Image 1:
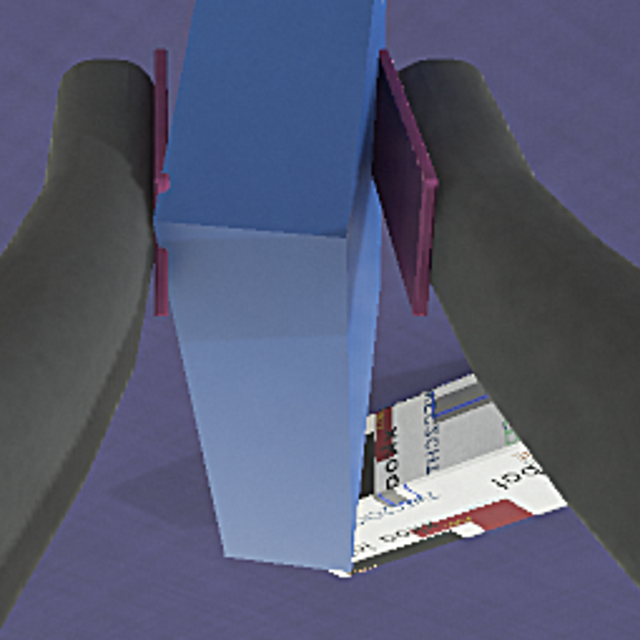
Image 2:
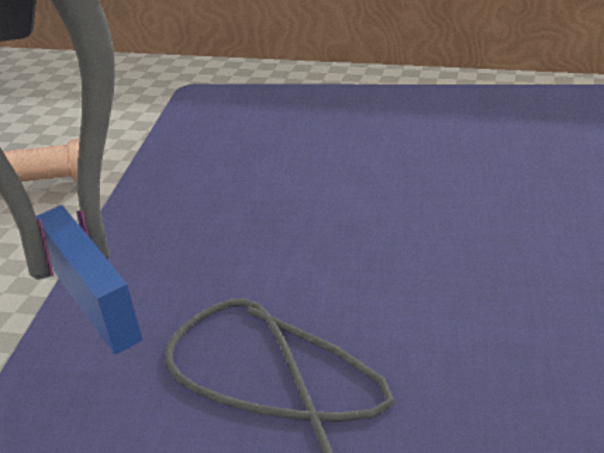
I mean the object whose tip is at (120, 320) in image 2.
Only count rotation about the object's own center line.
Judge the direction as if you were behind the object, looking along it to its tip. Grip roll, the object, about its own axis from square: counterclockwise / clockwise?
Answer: Clockwise
